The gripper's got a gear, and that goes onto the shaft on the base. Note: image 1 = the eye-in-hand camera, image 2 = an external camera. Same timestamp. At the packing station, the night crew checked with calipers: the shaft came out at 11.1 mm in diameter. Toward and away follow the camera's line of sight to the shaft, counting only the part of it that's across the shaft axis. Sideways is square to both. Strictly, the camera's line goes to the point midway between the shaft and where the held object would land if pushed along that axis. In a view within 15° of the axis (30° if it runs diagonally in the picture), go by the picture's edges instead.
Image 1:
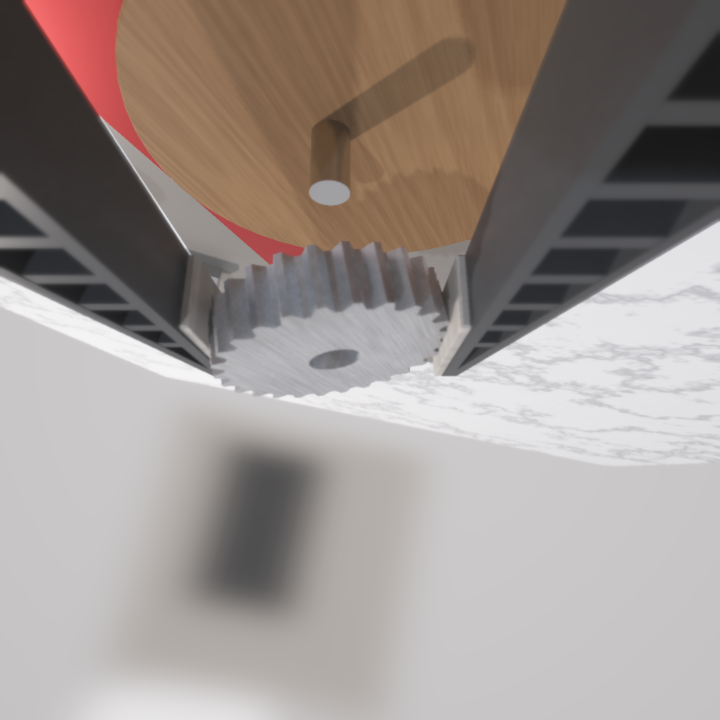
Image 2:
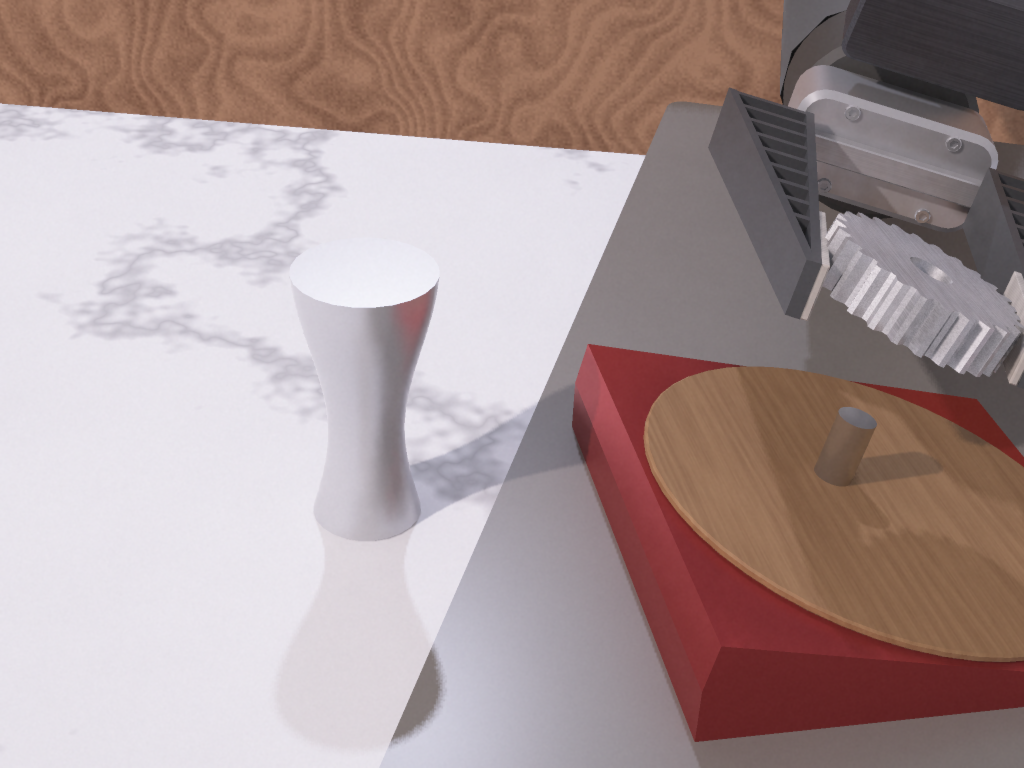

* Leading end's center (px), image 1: (326, 308)
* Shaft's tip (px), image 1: (329, 193)
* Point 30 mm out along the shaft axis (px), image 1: (327, 296)
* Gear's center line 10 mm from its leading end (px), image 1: (332, 345)
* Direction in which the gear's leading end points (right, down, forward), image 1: [-0.18, -0.91, 0.36]
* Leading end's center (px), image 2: (902, 313)
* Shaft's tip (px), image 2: (857, 417)
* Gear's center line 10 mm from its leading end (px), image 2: (923, 282)
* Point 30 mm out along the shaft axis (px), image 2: (898, 324)
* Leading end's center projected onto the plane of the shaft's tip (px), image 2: (856, 417)
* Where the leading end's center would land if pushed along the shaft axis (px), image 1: (328, 193)

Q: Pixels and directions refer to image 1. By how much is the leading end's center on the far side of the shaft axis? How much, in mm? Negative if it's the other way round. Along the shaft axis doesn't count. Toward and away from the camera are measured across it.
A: 0.0

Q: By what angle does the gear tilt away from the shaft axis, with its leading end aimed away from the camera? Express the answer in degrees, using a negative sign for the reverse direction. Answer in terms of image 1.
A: +4

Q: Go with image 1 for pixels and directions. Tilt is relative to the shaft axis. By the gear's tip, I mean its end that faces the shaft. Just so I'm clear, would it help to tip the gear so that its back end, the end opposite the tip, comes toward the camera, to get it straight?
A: No

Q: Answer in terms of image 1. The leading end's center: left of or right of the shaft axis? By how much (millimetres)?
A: Left, 0.2 mm

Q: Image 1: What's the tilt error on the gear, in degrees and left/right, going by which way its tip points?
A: 10° left

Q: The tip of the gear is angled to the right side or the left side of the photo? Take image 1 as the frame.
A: It is angled to the left side.

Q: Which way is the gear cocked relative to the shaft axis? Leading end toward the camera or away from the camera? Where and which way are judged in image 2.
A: Toward
